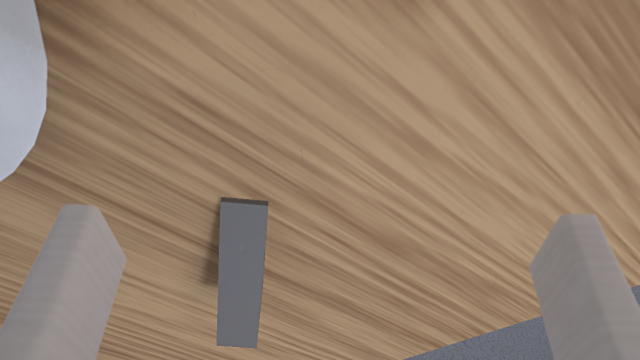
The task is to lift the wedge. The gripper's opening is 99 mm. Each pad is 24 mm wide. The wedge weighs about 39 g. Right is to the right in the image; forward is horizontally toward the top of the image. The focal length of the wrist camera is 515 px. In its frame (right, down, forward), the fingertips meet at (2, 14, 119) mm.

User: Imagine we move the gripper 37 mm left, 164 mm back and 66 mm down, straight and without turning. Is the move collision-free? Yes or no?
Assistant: Yes
